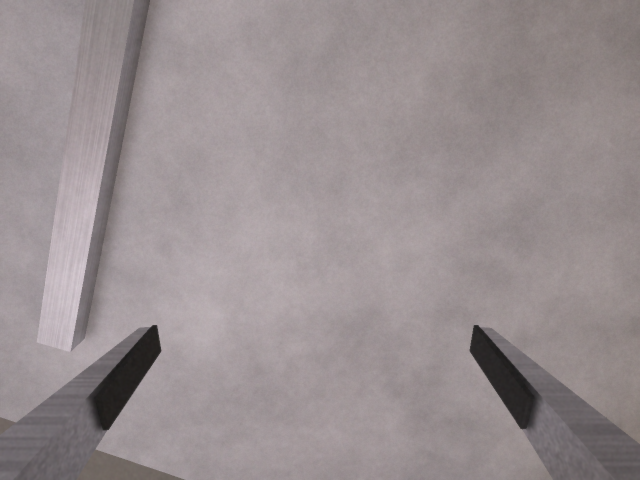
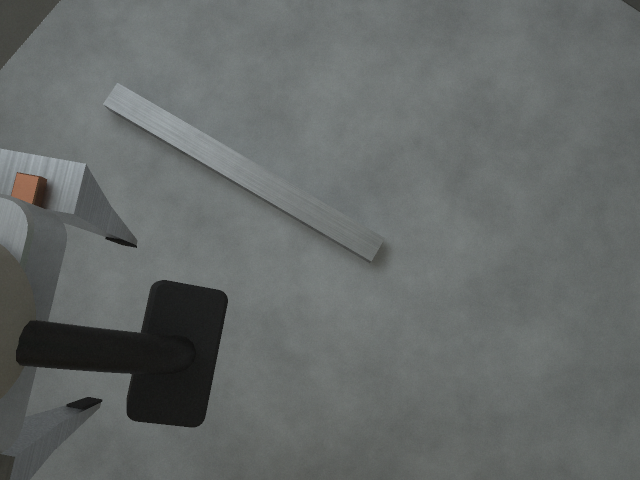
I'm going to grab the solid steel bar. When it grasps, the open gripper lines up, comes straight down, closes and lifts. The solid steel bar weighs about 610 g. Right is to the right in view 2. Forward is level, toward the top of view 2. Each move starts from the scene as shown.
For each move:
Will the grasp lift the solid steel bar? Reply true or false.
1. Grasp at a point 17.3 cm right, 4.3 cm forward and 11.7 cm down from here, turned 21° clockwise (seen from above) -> false
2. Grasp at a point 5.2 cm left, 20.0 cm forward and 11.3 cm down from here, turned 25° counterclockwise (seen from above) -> false
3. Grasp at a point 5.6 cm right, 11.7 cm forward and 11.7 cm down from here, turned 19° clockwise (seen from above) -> true
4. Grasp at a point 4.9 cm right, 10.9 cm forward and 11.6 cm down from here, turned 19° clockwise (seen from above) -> true
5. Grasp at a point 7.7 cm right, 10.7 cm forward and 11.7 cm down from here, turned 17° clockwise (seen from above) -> true
